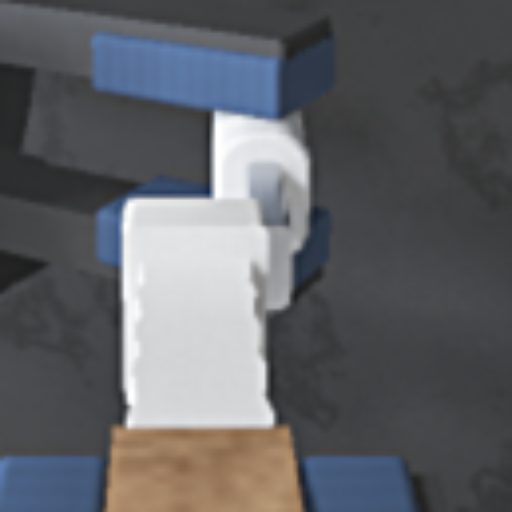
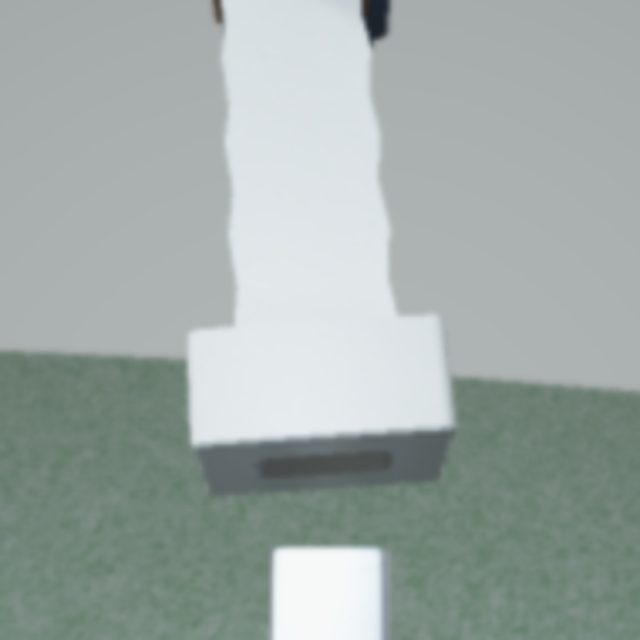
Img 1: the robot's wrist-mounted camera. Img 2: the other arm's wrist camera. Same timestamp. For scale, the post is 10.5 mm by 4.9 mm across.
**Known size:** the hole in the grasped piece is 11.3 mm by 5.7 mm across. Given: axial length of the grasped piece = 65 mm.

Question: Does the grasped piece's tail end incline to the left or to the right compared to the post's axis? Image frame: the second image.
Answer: left

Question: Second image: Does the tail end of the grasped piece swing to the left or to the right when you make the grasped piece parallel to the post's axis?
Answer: right

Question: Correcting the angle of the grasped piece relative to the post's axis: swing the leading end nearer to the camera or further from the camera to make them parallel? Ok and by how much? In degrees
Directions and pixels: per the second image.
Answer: 1° further

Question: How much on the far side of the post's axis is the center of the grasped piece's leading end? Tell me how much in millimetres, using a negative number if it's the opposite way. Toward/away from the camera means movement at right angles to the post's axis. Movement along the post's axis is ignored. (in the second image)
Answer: -8.6

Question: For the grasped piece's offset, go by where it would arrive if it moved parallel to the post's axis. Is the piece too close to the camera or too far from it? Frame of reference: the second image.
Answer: Too close
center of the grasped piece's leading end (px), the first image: (194, 286)
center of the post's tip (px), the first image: (269, 267)
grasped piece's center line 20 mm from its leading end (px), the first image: (196, 358)
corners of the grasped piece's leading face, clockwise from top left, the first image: (125, 198), (262, 197), (260, 369), (129, 370)
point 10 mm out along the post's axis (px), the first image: (273, 305)
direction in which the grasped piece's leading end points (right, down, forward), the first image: [-0.01, -0.25, 0.97]
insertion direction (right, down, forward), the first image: [0.01, -0.32, 0.95]
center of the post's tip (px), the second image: (330, 556)
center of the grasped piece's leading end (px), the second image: (324, 465)
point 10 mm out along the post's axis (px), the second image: (330, 447)
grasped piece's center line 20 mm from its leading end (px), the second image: (309, 246)
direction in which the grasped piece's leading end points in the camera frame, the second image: [0.07, 0.97, -0.23]
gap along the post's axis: 5.8 mm
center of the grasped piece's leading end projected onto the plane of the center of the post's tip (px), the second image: (324, 534)
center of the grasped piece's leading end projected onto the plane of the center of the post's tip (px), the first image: (194, 264)

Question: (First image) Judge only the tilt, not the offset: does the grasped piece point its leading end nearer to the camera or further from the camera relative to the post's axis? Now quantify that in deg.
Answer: 4° further

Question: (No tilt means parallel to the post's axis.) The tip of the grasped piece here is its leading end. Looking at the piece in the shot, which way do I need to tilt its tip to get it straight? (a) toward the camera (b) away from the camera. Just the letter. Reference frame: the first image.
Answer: a

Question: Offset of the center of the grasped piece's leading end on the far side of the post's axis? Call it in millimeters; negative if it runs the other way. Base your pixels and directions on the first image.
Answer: -0.8

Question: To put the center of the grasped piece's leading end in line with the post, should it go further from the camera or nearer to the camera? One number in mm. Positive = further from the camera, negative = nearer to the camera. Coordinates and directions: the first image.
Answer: +0.8
